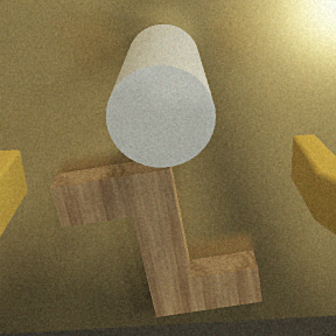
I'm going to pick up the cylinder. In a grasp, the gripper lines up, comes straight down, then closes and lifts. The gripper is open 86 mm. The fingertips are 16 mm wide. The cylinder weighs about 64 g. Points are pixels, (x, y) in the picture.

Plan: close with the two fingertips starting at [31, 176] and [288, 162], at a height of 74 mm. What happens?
It slips out as the fingers close.
